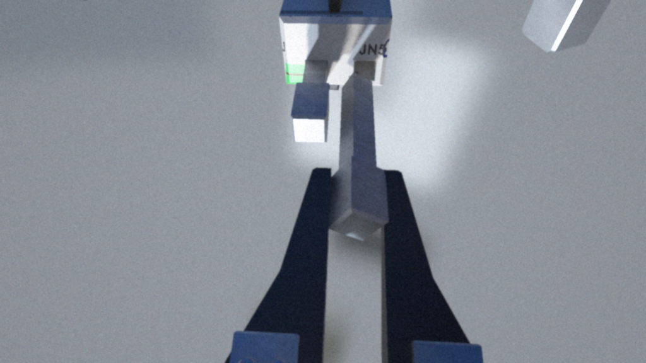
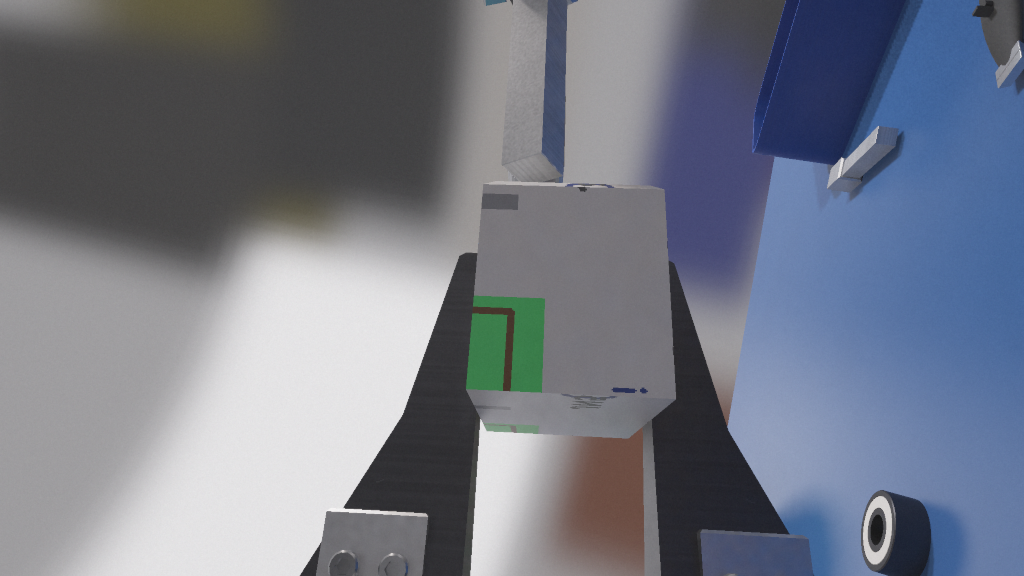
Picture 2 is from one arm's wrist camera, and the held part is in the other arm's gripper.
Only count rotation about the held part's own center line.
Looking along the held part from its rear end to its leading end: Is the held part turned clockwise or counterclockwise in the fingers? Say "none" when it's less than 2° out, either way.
Clockwise
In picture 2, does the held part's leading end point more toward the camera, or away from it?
Toward
